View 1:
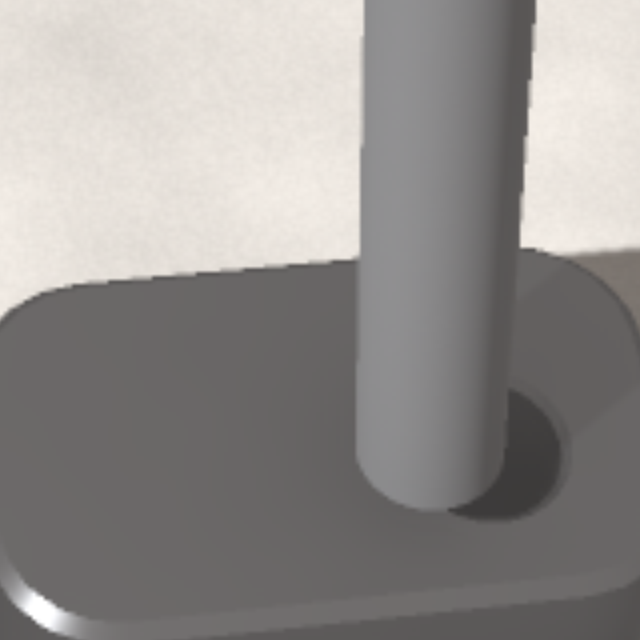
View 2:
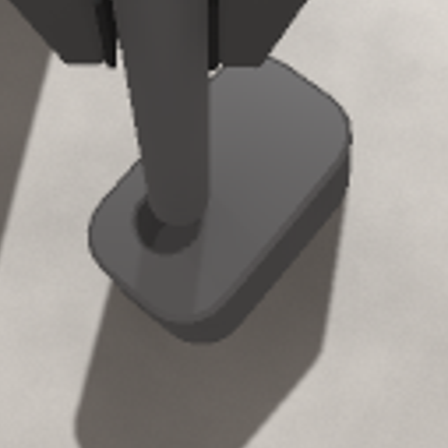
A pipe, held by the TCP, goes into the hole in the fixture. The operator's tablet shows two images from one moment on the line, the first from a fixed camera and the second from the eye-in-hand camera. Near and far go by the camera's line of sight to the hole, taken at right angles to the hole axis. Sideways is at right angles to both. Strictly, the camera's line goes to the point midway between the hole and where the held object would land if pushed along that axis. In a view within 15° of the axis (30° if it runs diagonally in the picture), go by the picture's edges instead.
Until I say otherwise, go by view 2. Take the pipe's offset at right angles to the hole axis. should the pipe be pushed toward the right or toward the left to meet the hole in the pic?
toward the left
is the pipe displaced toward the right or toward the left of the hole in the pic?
toward the right
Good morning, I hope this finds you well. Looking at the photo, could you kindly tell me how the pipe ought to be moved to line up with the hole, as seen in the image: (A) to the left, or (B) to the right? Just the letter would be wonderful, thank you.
A
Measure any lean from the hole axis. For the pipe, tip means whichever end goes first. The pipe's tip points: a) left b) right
a
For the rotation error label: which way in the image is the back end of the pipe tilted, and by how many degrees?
Right, 5.7°
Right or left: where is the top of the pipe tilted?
right
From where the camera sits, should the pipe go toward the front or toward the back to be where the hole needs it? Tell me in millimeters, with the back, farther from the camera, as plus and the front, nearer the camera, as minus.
-3.0 mm
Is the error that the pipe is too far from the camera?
Yes
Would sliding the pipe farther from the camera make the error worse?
Yes
